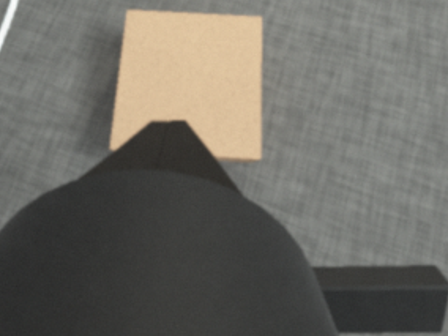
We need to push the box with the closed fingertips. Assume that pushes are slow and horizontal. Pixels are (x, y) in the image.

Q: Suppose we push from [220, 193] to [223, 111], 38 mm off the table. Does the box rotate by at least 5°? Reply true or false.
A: true
